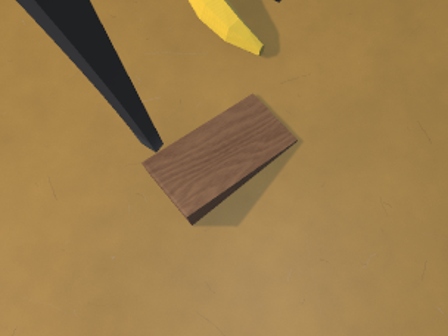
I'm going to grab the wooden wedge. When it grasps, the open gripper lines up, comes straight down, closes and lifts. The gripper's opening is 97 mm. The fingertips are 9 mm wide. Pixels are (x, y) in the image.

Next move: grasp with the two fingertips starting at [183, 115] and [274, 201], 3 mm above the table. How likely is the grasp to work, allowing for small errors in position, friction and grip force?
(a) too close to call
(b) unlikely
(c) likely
c
